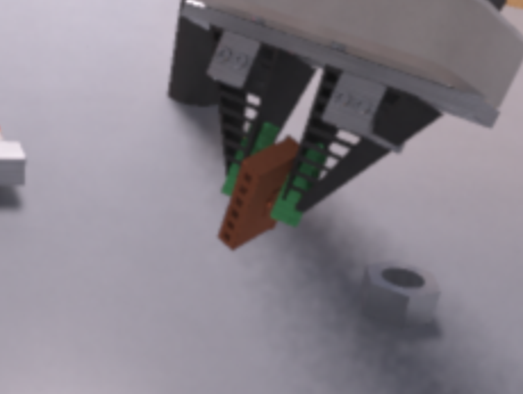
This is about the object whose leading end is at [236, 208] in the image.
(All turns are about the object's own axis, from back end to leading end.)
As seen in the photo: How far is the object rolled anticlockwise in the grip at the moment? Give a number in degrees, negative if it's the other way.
-19
